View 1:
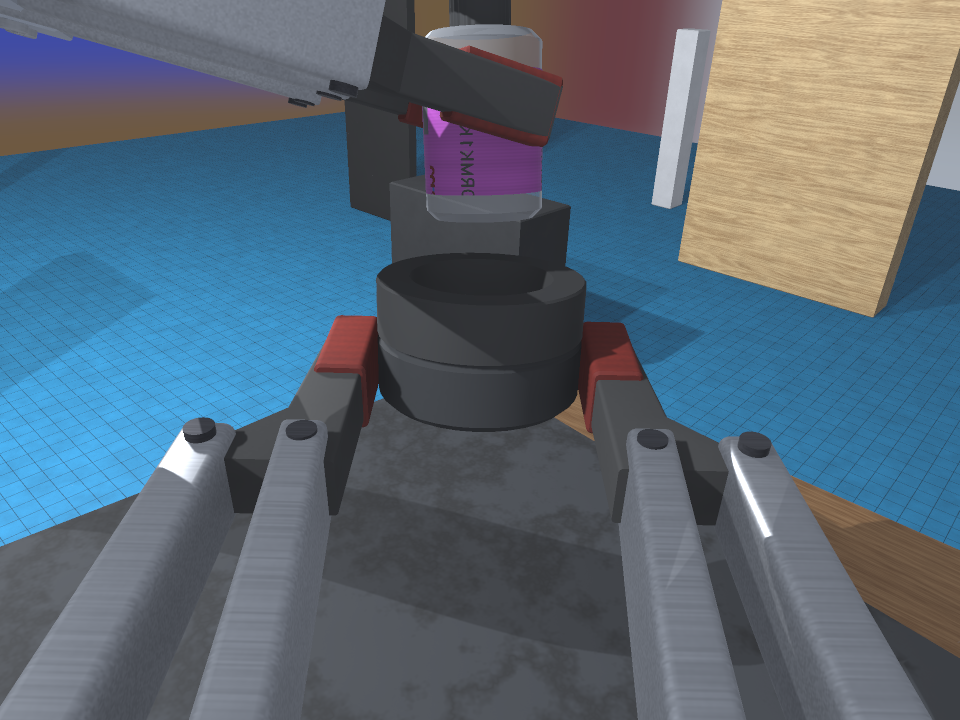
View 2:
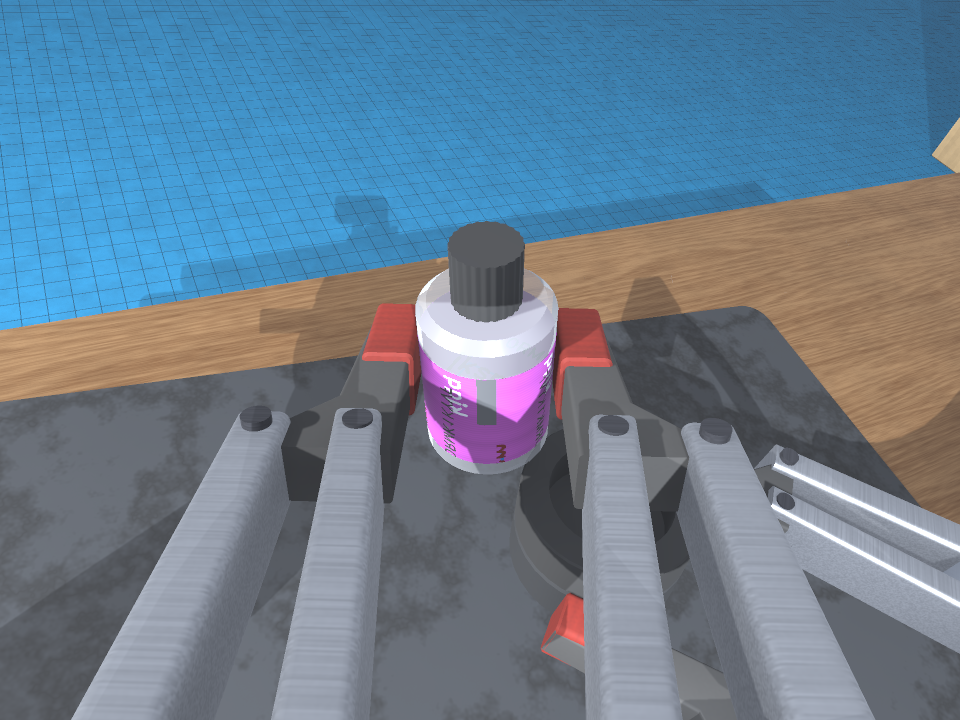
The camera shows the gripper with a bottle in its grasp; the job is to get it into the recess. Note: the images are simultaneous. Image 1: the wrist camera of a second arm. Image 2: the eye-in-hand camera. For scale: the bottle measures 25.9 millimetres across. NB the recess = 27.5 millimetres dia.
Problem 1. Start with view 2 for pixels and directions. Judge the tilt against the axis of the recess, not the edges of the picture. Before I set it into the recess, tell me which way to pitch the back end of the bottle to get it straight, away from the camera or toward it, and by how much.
Away from the camera by 2°
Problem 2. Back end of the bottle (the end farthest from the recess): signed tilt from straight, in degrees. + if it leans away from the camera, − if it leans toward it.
-2°
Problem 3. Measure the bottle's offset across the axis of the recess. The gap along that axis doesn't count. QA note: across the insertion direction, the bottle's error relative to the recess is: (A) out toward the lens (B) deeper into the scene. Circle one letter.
B
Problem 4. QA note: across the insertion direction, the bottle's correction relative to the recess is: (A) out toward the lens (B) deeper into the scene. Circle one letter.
A
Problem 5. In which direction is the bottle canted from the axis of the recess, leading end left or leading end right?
Right
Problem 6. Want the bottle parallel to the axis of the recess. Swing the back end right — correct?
Yes
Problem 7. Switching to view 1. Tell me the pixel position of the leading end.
(484, 217)
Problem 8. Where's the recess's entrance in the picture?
(481, 275)
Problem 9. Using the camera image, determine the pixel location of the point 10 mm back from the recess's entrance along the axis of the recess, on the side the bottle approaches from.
(483, 223)
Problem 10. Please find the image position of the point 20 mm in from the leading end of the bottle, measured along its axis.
(482, 124)
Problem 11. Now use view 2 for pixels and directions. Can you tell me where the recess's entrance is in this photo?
(612, 493)
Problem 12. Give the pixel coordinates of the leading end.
(487, 430)
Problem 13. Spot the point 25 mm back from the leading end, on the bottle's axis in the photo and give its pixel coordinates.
(487, 350)
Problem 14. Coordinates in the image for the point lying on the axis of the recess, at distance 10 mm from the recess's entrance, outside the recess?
(622, 465)
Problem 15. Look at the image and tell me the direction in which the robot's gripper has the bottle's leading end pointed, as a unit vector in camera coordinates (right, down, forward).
[0.01, 0.69, 0.72]
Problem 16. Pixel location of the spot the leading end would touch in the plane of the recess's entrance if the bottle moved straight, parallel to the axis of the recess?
(485, 447)
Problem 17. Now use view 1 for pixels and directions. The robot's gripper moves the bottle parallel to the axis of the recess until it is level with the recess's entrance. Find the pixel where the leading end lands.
(483, 243)
